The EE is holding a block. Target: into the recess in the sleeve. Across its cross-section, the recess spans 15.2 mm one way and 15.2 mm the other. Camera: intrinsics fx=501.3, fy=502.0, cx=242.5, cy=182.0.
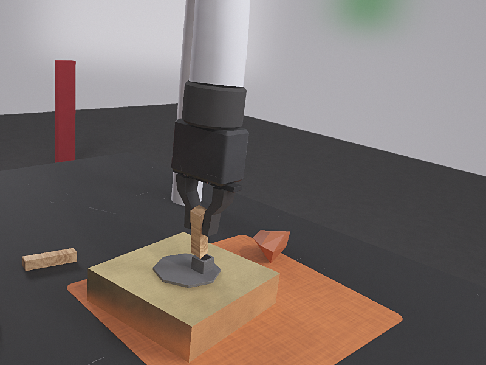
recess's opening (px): (203, 256)
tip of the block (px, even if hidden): (199, 253)
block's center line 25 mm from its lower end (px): (199, 237)
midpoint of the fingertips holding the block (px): (200, 229)
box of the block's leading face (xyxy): [192, 247, 207, 258]
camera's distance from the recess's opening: 61.8 cm
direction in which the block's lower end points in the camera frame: [-0.04, 0.79, 0.61]
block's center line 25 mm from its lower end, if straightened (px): (201, 233)
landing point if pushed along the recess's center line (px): (199, 258)
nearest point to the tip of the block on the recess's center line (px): (203, 251)
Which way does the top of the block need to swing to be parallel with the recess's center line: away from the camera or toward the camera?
away
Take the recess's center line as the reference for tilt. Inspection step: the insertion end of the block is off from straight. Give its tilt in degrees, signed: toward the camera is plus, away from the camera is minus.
-20°
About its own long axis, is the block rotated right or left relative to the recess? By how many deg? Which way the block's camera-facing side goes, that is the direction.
Unclear from this view: somewhere between 8° left and 32° right. I'd look again from closer, or from another side.
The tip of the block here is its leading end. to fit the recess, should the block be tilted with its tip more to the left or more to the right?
left
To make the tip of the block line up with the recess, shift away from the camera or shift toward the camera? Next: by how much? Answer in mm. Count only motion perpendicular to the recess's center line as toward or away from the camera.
Unclear from this view: probably between 4.0 mm toward and 8.0 mm away. A closer look or another angle would help.
